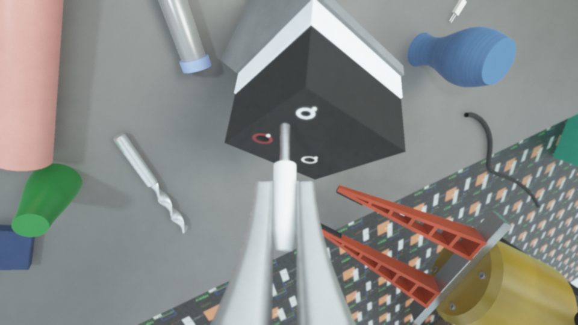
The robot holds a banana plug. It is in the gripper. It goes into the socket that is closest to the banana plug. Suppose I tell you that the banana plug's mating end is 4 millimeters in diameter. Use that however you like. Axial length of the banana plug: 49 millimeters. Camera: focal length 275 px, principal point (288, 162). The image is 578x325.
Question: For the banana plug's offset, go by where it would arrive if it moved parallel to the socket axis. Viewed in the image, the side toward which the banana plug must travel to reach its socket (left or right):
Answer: Right
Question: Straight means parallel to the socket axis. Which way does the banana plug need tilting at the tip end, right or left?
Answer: Right
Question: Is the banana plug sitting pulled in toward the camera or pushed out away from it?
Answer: Pushed out away from the camera, 2.1 mm.
